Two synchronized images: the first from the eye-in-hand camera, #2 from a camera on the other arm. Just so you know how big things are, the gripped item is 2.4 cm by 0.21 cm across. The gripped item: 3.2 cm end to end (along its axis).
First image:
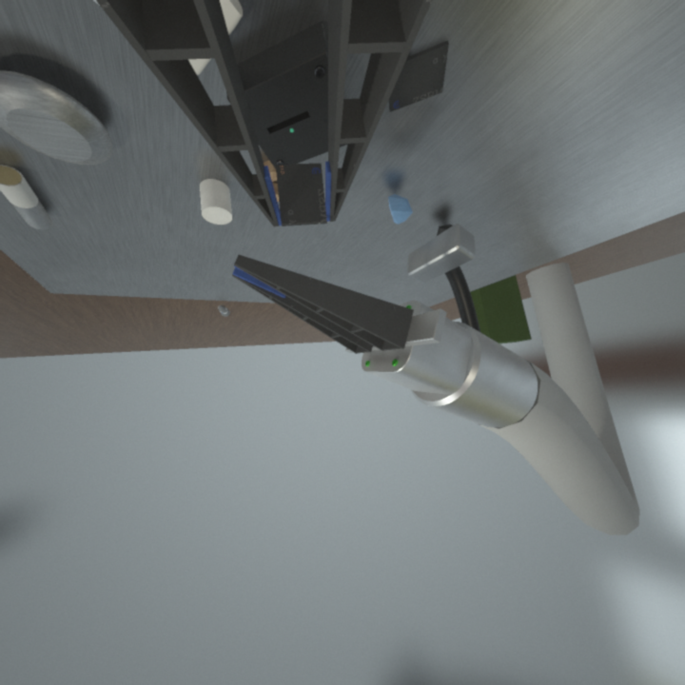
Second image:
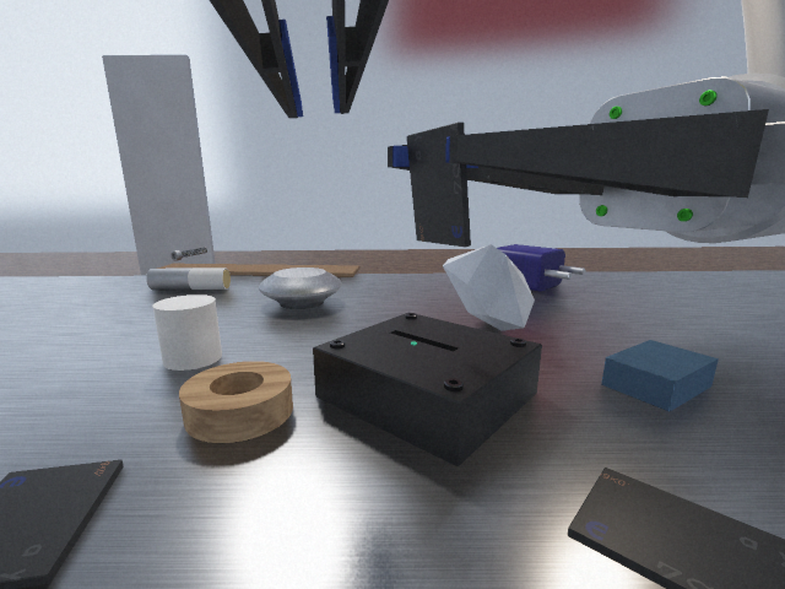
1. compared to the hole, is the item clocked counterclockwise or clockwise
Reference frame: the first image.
clockwise
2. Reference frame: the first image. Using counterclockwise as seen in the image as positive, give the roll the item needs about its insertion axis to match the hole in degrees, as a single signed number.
19
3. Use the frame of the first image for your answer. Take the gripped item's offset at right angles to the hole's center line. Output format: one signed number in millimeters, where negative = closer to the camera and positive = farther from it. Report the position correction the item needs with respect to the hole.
4.4
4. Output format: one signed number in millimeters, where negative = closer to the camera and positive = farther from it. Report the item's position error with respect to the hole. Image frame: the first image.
-4.4
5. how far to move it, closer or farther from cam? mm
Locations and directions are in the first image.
farther, 4.4 mm
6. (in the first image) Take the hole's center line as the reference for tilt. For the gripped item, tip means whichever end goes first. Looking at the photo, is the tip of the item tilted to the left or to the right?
To the right.
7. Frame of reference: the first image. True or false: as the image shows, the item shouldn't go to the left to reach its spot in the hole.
False
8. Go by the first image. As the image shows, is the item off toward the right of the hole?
Yes
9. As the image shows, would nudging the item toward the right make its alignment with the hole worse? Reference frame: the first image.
Yes
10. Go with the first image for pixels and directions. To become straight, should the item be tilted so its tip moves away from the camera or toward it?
It should be tilted so its tip moves away from the camera.
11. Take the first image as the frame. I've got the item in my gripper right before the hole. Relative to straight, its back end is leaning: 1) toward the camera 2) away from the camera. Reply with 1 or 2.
2
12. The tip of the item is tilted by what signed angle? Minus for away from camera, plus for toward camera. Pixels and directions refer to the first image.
+7°
